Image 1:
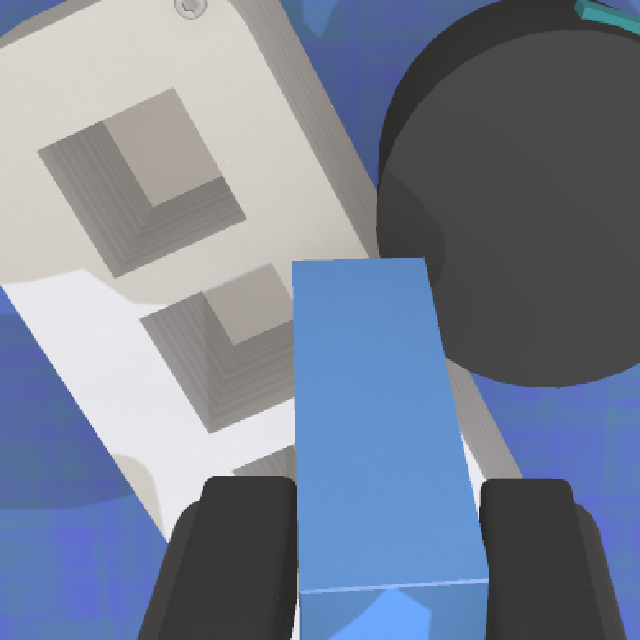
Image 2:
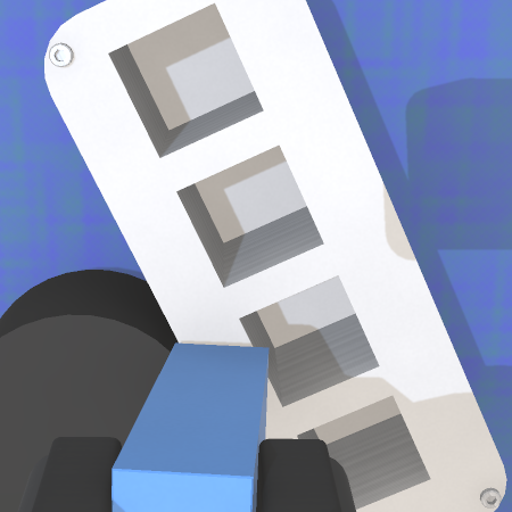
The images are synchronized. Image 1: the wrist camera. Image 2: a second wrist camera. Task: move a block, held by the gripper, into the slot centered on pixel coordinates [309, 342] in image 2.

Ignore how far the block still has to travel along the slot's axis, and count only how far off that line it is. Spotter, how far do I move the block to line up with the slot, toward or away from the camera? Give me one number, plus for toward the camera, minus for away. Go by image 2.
+6.2 mm
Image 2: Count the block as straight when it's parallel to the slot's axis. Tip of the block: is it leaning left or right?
Right.
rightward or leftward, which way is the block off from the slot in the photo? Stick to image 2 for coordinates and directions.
leftward
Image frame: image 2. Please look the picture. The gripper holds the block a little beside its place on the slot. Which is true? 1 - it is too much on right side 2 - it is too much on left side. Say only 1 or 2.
2
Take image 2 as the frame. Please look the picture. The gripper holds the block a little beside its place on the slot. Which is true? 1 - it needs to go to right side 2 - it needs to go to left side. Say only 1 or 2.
1
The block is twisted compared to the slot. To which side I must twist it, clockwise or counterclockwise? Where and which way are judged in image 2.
Counterclockwise
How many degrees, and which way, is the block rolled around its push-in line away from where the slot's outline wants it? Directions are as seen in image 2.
26° clockwise.
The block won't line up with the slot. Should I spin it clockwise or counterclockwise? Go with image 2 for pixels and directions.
Spin it 26° counterclockwise.
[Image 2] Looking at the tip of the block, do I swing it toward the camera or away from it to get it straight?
Toward
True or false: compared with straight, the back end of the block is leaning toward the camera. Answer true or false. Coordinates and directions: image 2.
true
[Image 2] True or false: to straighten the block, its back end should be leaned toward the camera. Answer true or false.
false
